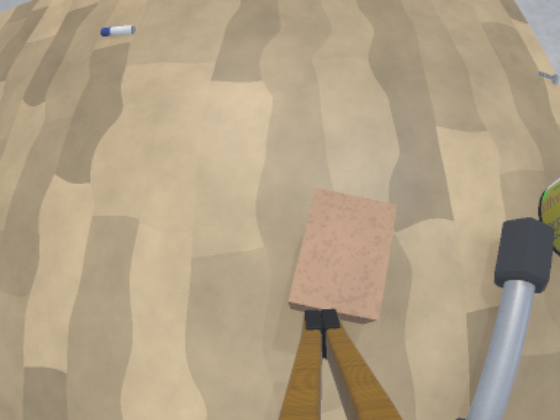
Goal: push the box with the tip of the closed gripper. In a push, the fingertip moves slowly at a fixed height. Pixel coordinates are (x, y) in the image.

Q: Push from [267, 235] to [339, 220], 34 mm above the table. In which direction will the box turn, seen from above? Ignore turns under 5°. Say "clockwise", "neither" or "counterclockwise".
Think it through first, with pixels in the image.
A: In the image, it goes mostly right.
The center of mass is at [341, 260].
The push's line passes above the center of mass.
Pushing right, above the center of mass, turns it clockwise.
Answer: clockwise
